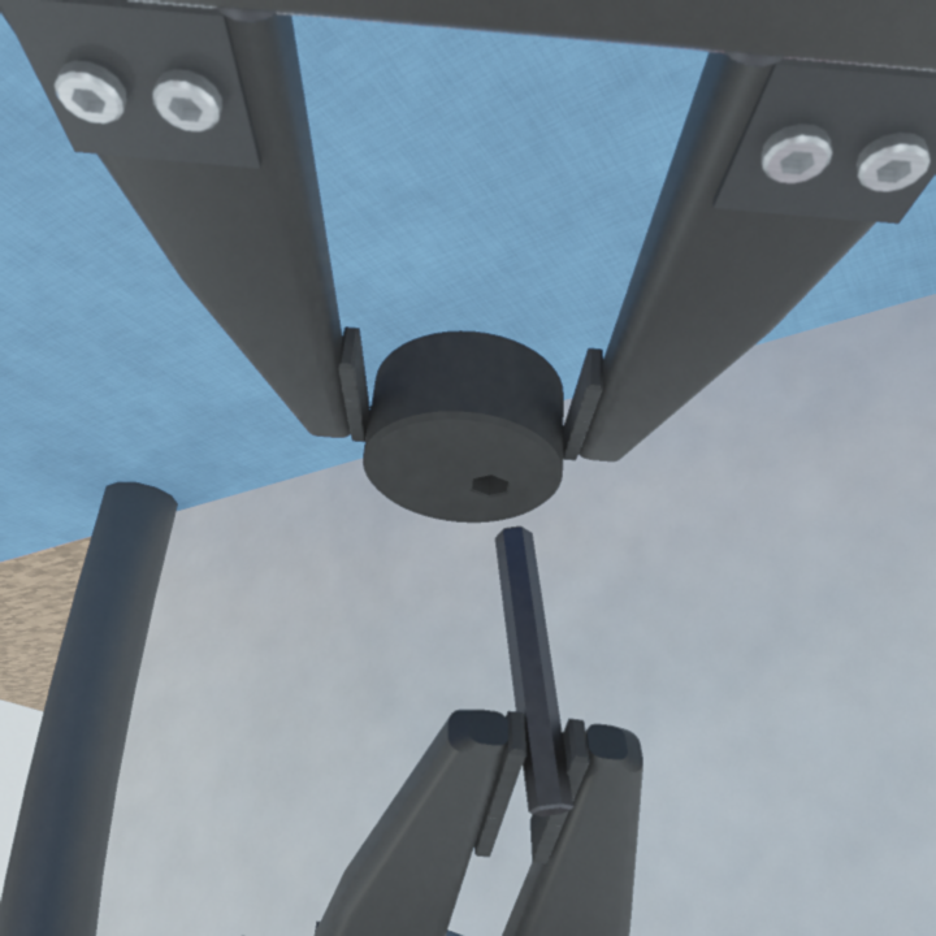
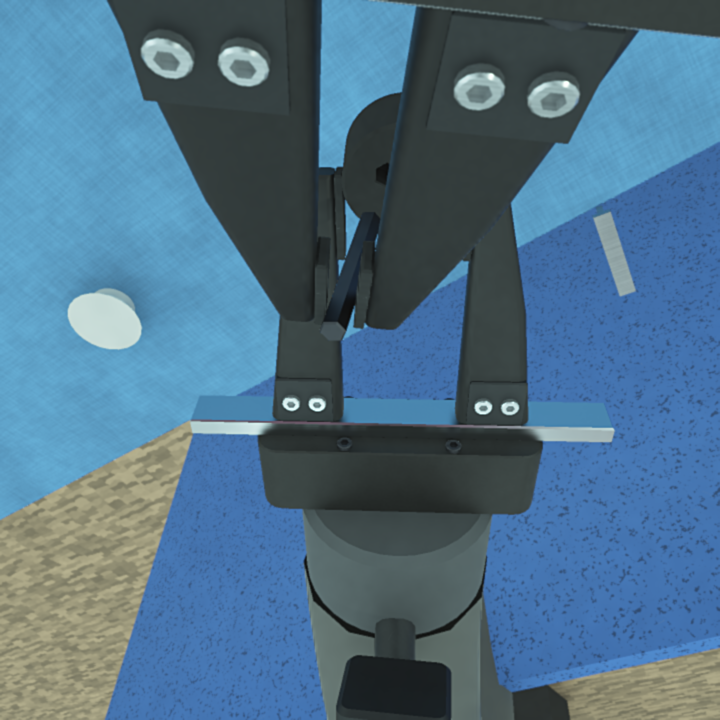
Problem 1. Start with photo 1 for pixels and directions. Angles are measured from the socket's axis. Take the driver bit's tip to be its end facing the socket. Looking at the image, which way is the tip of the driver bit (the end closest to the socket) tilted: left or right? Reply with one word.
left

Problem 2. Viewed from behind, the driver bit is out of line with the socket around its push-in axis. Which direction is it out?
Clockwise

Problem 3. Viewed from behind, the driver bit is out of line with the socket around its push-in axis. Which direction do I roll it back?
Counterclockwise

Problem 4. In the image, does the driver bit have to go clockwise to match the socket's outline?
No.

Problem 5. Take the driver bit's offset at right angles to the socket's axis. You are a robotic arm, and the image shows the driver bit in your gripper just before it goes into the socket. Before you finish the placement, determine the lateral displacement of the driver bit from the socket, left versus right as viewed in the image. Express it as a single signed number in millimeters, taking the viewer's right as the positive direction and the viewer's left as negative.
+4 mm

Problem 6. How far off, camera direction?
5 mm too close to the camera.
